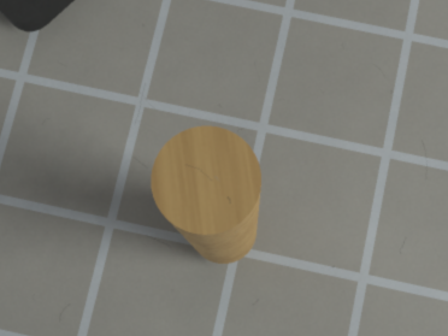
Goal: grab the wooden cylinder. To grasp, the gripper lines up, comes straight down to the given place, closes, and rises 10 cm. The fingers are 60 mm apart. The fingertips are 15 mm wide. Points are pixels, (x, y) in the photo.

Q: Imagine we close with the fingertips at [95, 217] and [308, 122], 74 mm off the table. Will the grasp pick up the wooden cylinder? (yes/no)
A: yes
